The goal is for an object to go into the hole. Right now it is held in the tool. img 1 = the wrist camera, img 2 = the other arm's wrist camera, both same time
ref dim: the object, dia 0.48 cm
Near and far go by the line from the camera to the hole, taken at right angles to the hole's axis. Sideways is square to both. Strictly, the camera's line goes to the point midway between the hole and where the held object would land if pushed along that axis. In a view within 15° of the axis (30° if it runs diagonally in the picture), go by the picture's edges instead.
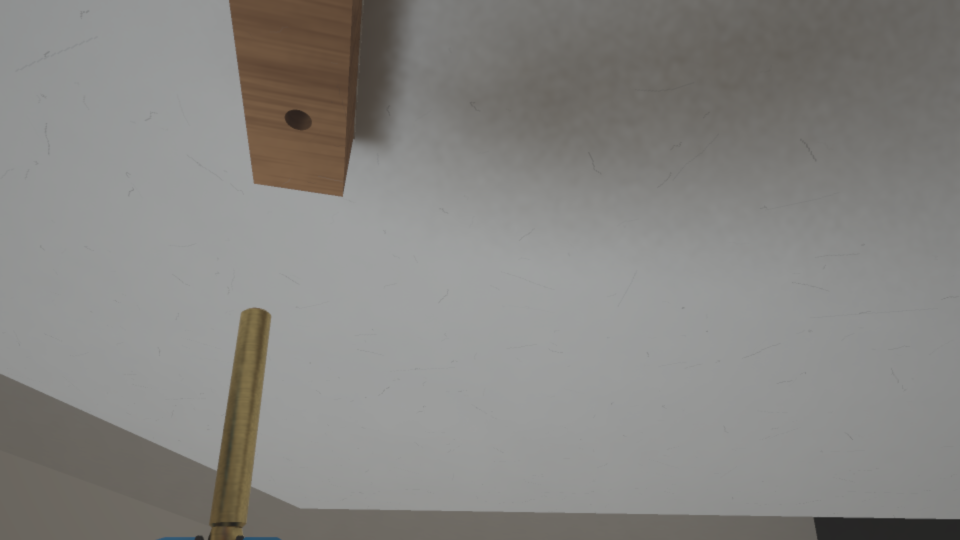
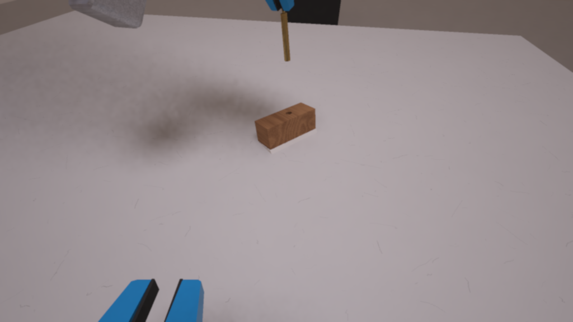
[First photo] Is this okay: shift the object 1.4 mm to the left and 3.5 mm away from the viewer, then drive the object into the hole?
Not yet. That move goes the wrong way. Tilt the object's rear end 6° to the left and 3° toward the viewer, pivoting on its leading end. Move the object 1.4 mm to the left and 3.5 mm toward the viewer. Then push it straight in.
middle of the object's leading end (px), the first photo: (256, 312)
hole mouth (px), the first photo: (298, 120)
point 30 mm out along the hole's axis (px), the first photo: (266, 238)
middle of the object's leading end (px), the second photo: (287, 61)
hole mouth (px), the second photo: (288, 113)
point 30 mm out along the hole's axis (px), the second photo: (285, 78)
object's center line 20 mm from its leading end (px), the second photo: (285, 32)
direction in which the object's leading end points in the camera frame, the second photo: [0.10, 0.86, 0.50]
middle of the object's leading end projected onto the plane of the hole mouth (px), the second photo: (291, 111)
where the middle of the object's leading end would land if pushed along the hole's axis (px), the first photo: (302, 134)
